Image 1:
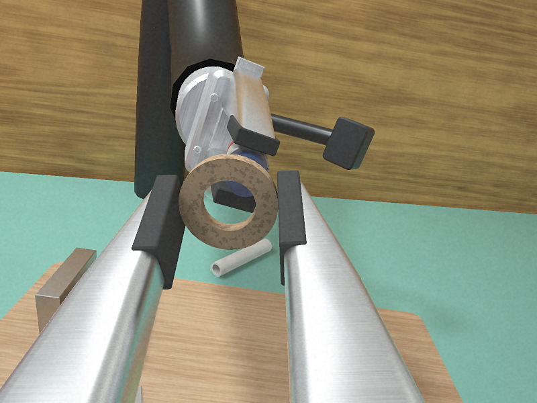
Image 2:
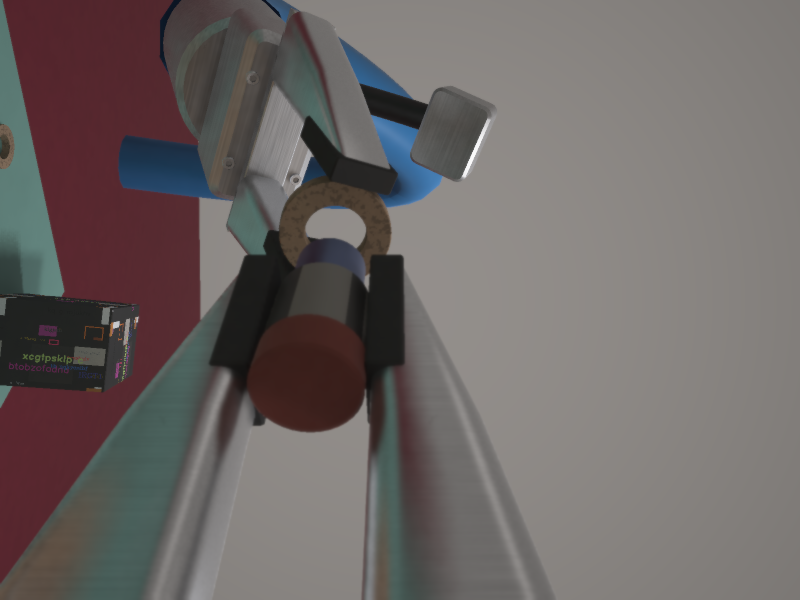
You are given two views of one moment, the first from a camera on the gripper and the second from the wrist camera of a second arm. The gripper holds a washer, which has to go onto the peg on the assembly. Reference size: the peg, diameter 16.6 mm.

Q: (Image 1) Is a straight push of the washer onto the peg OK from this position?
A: No. Tilt the washer's rear end 2 deg to the right and 5 deg nearer to the camera, pivoting on its leading end. Move the washer 4.7 mm to the right and 0.8 mm nearer to the camera. Then push it straight on.

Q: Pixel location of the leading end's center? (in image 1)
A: (230, 200)

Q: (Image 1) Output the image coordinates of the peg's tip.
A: (245, 177)

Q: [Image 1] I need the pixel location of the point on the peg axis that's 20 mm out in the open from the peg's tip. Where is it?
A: (244, 192)

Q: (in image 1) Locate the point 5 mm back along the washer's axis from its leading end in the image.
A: (228, 206)

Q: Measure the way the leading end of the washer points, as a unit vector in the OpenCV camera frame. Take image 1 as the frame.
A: [0.01, -0.39, 0.92]

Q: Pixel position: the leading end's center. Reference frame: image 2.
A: (335, 235)

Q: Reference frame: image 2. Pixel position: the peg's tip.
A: (331, 268)

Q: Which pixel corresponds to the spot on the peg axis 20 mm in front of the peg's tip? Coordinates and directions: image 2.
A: (338, 233)

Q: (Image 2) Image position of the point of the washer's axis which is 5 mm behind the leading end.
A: (335, 228)

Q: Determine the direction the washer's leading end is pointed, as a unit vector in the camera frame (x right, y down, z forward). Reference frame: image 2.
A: [0.09, 0.51, -0.86]

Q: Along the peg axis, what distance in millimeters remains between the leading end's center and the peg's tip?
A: 28.1 mm

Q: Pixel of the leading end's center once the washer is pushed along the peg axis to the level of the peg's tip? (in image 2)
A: (325, 284)

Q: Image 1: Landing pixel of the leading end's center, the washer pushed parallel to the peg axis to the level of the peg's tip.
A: (233, 178)

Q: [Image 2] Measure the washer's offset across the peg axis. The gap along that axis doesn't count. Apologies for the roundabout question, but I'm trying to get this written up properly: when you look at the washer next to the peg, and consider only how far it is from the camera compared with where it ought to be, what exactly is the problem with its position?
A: It's too far from the camera

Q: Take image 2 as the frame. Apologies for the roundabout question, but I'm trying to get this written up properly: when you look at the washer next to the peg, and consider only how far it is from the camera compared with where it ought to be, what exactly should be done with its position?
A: Move it closer to the camera
